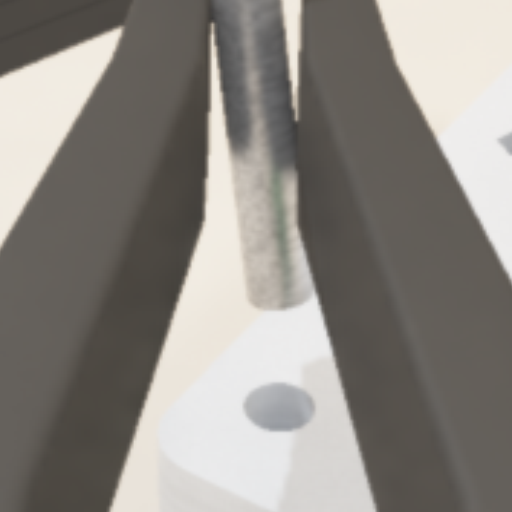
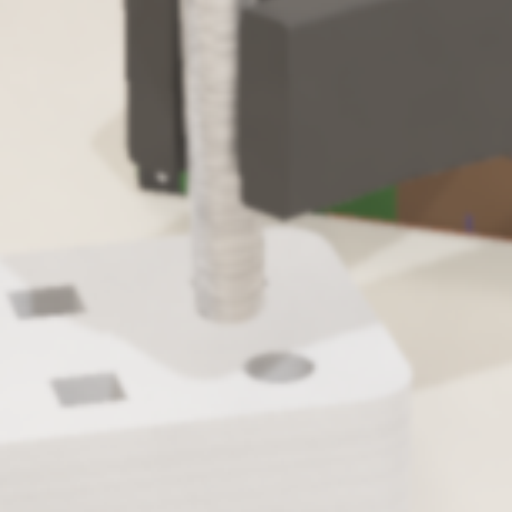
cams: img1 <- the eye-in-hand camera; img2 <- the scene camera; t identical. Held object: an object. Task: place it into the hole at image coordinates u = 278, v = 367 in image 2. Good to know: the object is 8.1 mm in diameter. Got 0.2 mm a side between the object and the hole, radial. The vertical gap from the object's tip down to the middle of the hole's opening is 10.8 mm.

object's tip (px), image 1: [280, 293]
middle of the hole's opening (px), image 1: [279, 406]
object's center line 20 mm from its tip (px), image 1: [262, 143]
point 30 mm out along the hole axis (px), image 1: [286, 204]
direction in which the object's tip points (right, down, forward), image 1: [0.11, 0.91, 0.40]
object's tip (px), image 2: [229, 303]
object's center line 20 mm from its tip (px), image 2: [224, 156]
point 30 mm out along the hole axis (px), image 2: [277, 126]
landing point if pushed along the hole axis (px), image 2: [230, 390]
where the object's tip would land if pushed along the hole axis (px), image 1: [277, 361]

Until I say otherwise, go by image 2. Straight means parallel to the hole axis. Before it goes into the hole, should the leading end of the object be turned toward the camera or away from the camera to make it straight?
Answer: toward

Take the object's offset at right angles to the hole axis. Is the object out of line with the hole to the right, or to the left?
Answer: left

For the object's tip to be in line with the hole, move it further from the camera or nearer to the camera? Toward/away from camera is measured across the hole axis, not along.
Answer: further

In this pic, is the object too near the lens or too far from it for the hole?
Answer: Too near
